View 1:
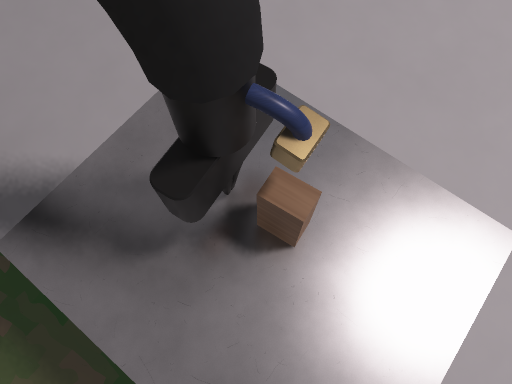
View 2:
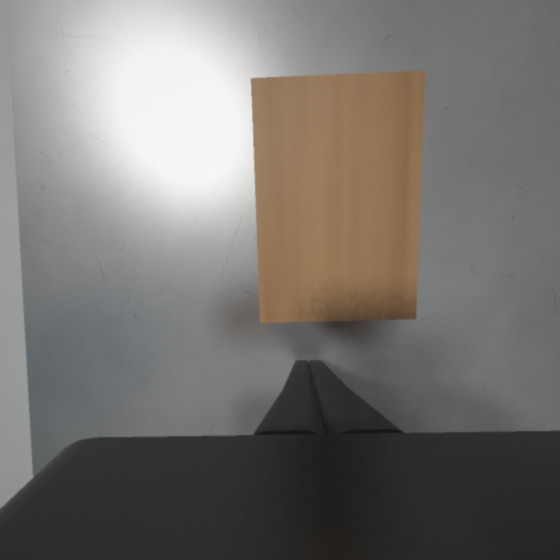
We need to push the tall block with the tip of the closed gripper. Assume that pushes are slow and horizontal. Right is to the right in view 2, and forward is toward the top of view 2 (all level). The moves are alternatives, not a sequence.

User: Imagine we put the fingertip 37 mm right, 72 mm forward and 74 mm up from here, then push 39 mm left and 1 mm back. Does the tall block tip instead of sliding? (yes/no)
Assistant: yes

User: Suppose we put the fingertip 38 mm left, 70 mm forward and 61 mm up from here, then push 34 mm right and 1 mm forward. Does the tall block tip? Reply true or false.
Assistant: true
